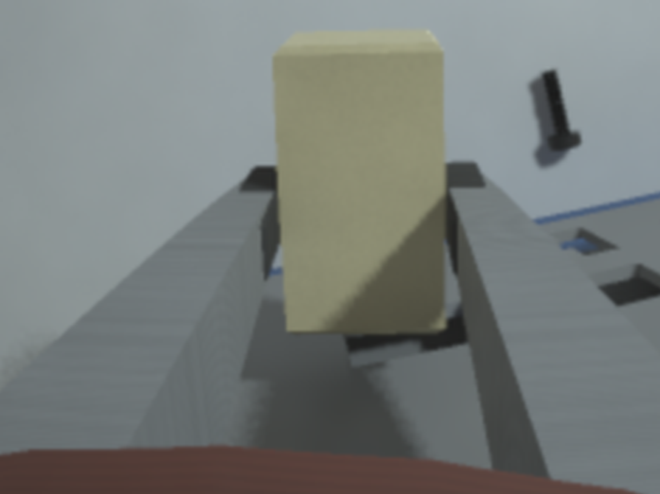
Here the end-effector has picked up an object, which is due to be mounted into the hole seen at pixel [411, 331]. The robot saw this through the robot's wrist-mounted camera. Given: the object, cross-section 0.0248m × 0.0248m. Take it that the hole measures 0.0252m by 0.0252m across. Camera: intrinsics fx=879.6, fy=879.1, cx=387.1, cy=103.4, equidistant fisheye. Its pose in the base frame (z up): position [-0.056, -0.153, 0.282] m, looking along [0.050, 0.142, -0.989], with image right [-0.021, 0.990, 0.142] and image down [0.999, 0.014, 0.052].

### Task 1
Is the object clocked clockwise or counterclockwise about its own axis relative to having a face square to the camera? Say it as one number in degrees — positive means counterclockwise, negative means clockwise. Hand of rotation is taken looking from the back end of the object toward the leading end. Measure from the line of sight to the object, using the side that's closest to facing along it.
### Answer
-2

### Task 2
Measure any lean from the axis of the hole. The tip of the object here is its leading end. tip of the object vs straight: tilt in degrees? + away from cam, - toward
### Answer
+6°

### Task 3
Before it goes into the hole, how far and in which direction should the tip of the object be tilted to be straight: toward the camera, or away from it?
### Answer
6° toward the camera

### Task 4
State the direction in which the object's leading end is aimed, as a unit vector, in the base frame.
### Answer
[0.99, 0.06, -0.12]

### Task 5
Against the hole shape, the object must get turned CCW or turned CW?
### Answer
CCW

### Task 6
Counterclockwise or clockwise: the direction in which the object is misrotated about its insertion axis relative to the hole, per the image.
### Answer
clockwise

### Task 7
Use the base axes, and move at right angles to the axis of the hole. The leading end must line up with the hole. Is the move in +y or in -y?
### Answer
+y

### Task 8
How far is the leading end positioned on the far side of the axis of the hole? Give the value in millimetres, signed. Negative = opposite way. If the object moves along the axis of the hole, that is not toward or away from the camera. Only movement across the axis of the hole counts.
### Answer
-14.6

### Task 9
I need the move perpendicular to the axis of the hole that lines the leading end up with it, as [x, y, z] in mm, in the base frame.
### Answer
[-1.5, 8.2, -13.9]

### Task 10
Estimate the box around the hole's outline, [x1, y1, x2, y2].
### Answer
[339, 300, 492, 367]

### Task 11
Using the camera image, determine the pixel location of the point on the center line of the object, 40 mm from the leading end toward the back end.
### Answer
(360, 71)

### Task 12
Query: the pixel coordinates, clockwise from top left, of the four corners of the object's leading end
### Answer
(307, 283), (430, 280), (437, 332), (295, 334)

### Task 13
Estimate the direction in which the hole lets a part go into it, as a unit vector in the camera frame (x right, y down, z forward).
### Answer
[0.16, 0.98, 0.07]

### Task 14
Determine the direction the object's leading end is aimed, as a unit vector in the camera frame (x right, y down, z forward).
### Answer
[0.02, 0.98, 0.17]

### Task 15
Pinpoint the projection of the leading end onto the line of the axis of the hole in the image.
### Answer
(402, 277)

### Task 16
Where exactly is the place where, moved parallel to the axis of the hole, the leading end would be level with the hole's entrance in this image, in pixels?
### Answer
(377, 365)
